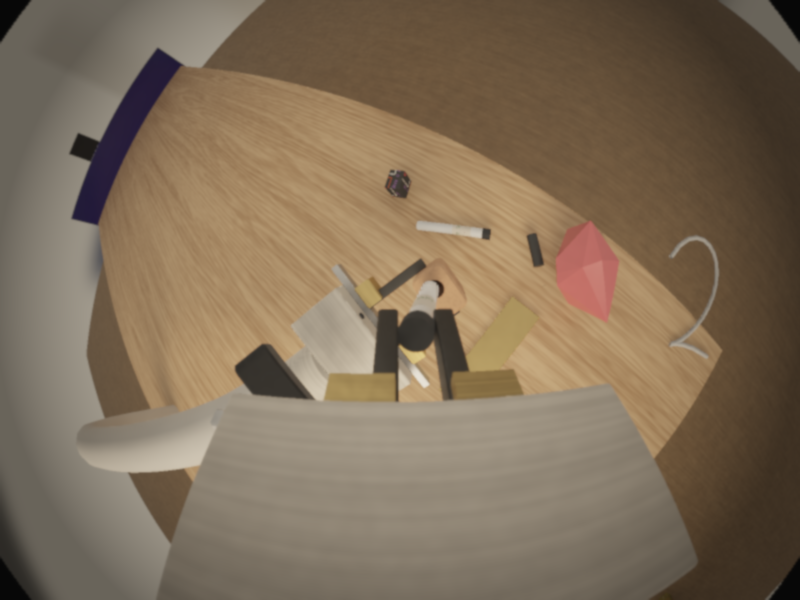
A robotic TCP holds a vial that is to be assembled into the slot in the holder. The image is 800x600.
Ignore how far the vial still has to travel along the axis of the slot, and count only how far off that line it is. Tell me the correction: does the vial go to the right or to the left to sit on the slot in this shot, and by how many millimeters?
To the right, 3 millimeters
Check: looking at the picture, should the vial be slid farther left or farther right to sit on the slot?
Farther right
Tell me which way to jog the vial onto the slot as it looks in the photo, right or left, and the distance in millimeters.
Right, 3 millimeters
